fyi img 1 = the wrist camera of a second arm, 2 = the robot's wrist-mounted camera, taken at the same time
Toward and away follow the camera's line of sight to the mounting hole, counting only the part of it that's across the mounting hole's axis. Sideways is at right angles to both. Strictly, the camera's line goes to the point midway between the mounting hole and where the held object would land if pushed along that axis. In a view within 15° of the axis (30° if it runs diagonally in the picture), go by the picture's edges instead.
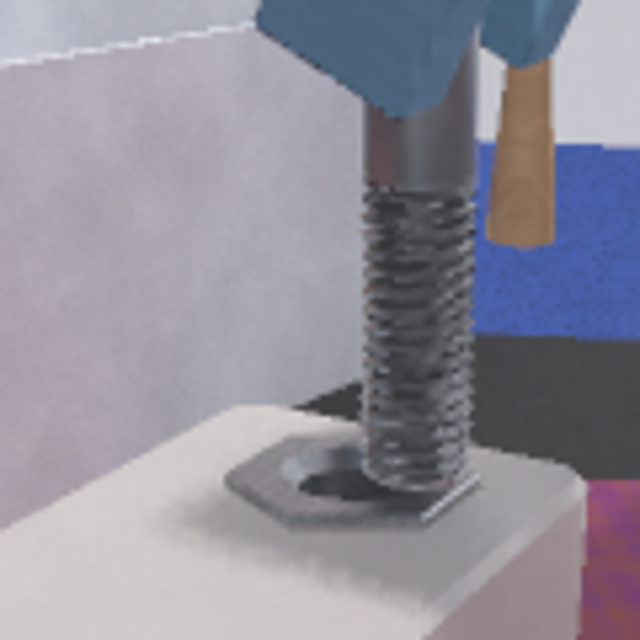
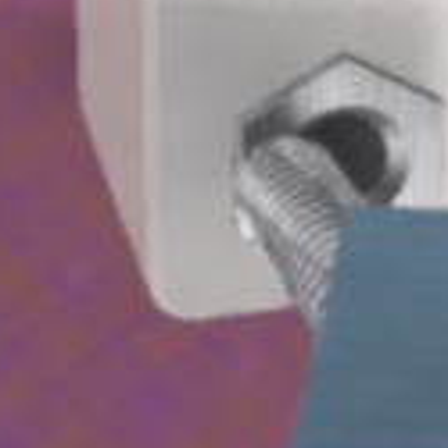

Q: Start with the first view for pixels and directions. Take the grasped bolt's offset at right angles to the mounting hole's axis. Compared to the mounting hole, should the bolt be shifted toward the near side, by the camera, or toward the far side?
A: Toward the far side, 4 mm.
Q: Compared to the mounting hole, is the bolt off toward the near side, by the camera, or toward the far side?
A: Toward the near side, 4 mm.
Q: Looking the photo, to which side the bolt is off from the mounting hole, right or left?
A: Right
